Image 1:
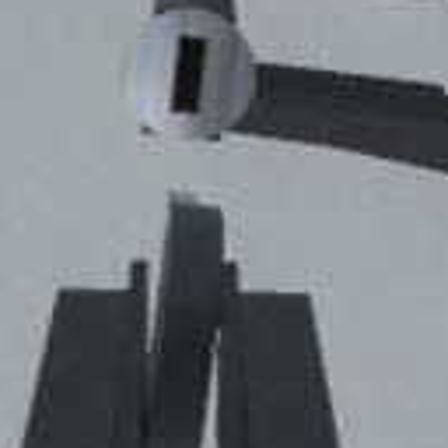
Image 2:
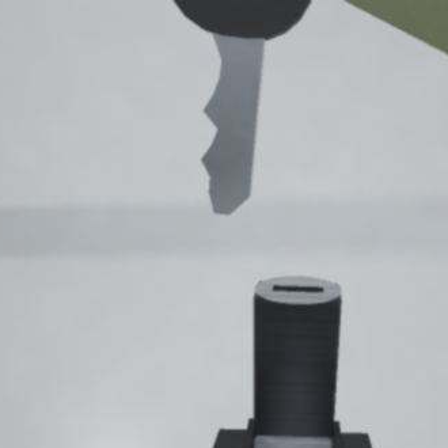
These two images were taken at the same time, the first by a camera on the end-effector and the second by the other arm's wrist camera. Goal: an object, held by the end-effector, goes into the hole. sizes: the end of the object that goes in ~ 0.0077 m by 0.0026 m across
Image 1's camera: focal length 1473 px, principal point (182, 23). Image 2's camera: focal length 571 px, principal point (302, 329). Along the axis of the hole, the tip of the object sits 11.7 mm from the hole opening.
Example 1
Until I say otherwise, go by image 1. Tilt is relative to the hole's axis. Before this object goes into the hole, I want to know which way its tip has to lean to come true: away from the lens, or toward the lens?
Toward the lens
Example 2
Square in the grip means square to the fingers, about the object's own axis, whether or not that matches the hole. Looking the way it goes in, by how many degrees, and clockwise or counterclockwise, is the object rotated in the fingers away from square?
It's rotated 6° clockwise away from square.
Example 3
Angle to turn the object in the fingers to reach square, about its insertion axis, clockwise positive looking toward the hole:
-6°
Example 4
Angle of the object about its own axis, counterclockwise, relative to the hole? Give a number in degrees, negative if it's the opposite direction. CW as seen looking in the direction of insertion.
-1
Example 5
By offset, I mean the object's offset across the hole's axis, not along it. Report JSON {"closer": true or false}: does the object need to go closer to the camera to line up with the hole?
{"closer": true}
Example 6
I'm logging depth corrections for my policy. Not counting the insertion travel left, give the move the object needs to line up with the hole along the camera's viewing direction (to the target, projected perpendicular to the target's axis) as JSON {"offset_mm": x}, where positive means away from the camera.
{"offset_mm": -12}
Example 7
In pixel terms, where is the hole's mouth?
(188, 75)
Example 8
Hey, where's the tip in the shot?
(177, 224)
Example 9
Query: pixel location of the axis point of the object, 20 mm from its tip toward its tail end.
(178, 288)
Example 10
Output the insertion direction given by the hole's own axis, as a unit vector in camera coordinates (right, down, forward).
[0.00, -0.22, 0.98]
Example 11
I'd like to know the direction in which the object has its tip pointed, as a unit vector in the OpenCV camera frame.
[-0.01, -0.13, 0.99]
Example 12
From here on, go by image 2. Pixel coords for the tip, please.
(223, 212)
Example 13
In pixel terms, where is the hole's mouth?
(298, 289)
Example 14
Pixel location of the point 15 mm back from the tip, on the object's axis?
(230, 105)
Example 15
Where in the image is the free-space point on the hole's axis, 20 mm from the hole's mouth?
(302, 157)
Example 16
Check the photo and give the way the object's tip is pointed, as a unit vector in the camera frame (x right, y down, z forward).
[-0.13, 0.92, 0.38]
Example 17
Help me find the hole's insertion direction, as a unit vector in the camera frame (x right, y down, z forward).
[-0.03, 0.92, 0.38]
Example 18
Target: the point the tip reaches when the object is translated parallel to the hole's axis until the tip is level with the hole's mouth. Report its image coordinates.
(224, 287)
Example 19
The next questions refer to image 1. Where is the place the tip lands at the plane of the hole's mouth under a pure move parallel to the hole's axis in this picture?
(177, 184)
